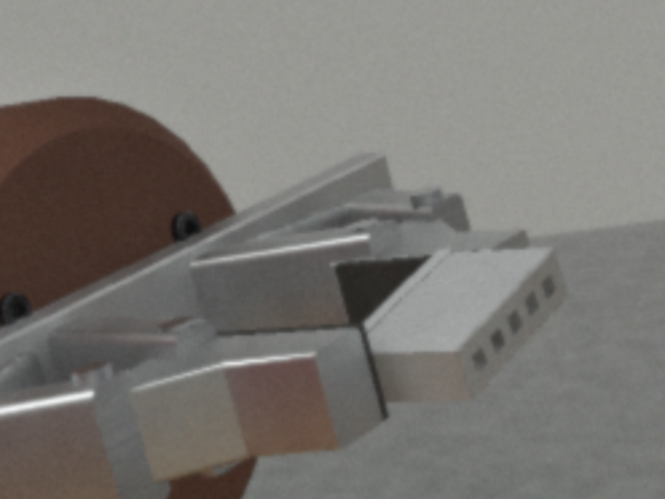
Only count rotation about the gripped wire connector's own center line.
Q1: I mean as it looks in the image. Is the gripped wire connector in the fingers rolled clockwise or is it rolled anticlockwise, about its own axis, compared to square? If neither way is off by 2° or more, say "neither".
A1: Anticlockwise

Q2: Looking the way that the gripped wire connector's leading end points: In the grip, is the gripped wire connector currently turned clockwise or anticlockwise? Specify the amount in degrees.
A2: Clockwise, 11°

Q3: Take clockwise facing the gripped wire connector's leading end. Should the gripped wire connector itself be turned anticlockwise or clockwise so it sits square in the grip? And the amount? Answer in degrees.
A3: Clockwise, 11°

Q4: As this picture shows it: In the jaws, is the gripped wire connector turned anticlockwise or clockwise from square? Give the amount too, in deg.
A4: Anticlockwise, 11°
